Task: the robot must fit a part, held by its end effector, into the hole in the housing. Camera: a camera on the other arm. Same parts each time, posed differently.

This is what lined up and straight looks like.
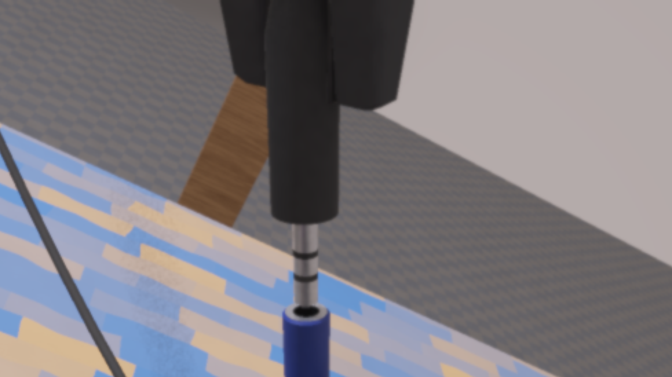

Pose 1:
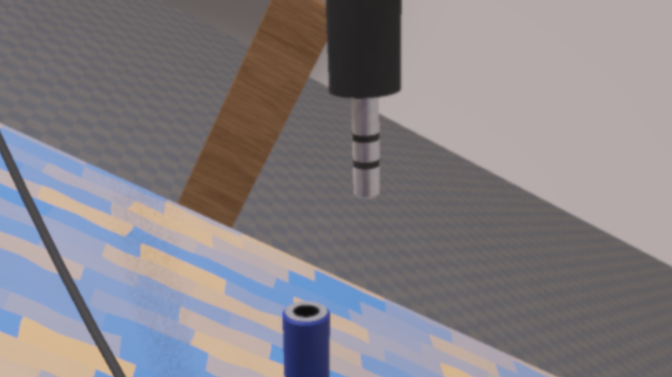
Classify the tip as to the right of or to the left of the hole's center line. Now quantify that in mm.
Right, 8.4 mm
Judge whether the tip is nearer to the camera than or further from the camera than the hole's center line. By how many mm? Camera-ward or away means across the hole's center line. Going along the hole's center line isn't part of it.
Further, 1.8 mm
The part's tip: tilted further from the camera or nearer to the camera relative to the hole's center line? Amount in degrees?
Nearer, 2.0°
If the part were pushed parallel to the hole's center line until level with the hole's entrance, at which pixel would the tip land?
(363, 305)

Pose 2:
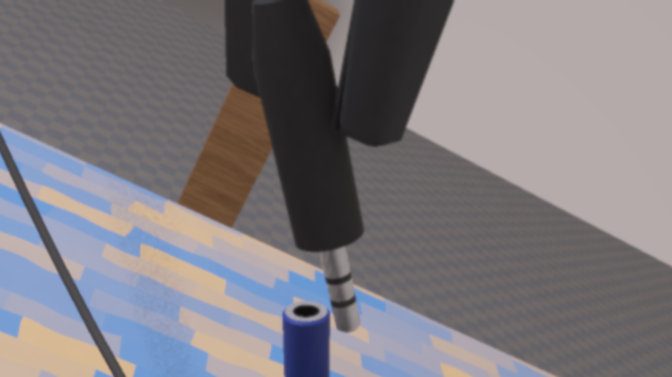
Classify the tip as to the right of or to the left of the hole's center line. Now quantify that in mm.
Right, 6.1 mm
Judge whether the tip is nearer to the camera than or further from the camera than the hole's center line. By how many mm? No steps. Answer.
Nearer, 5.6 mm
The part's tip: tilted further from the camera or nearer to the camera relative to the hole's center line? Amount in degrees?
Nearer, 0.1°
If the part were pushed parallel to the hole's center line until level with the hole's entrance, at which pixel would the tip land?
(349, 330)

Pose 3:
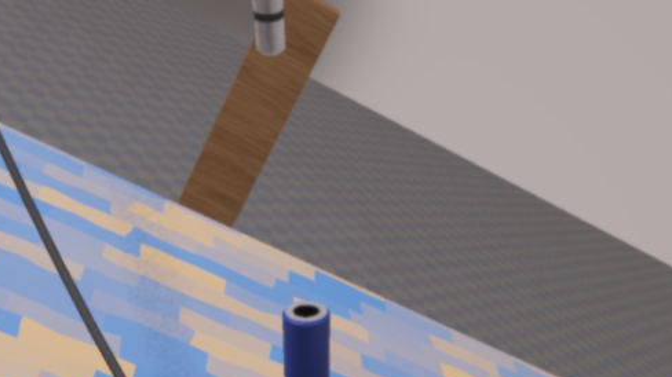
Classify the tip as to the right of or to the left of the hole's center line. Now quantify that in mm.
Left, 3.8 mm
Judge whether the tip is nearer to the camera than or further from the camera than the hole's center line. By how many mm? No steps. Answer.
Nearer, 0.1 mm
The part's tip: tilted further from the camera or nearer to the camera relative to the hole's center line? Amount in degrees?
Further, 11.1°
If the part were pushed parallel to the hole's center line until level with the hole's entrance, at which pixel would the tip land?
(279, 312)

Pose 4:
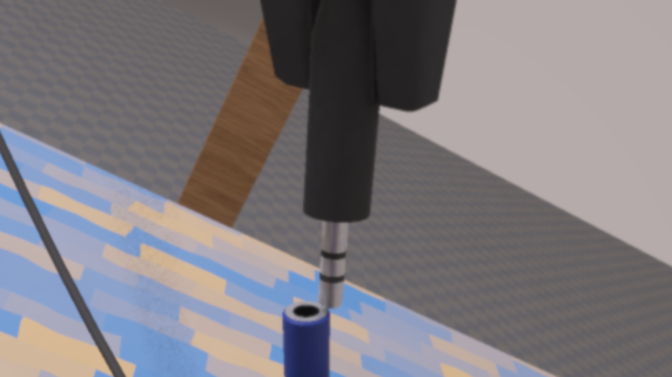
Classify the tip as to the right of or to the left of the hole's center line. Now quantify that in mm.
Right, 3.4 mm
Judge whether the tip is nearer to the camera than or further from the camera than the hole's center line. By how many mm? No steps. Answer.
Further, 0.4 mm
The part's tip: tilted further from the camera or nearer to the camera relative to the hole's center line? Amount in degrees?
Nearer, 4.0°
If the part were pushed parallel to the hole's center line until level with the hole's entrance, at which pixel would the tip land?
(329, 309)

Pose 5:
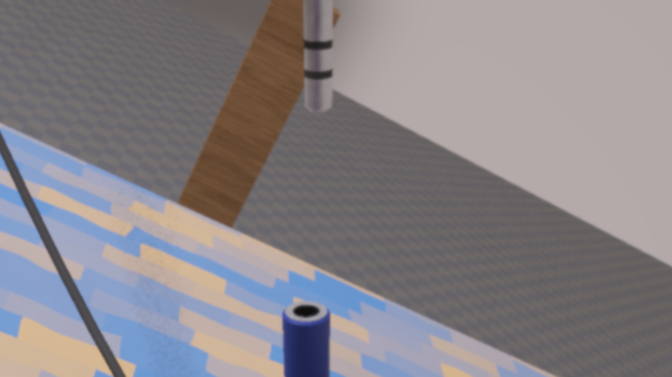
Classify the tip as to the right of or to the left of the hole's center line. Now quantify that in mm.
Right, 1.9 mm
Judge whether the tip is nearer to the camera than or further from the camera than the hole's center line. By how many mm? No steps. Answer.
Further, 1.1 mm
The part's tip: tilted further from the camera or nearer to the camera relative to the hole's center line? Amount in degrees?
0.0°
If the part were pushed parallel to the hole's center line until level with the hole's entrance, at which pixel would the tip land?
(319, 307)

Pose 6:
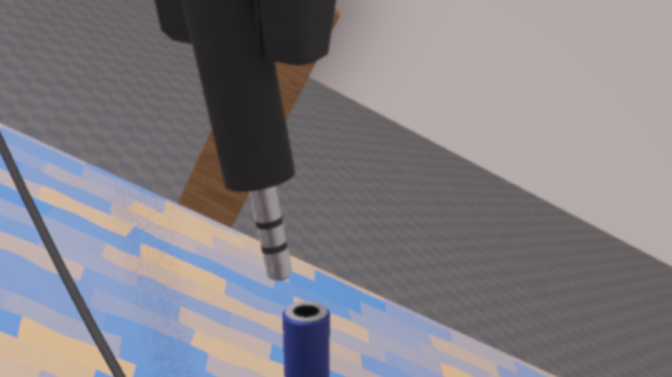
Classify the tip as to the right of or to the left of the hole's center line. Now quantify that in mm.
Left, 3.5 mm
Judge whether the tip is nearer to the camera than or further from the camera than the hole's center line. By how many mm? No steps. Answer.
Nearer, 4.0 mm
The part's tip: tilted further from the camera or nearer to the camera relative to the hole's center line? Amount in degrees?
Nearer, 1.7°
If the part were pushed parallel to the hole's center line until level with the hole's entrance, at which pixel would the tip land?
(282, 325)

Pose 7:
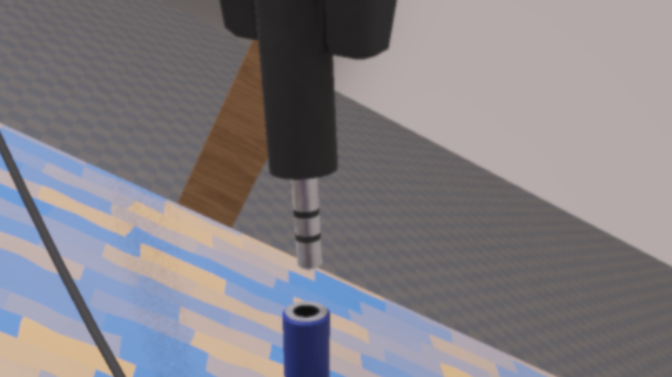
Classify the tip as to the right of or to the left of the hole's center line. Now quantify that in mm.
Right, 0.6 mm
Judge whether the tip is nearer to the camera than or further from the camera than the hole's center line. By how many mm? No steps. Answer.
Further, 1.0 mm
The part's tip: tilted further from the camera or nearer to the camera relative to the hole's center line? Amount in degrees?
Nearer, 2.8°
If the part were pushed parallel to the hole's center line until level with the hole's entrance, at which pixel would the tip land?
(310, 308)
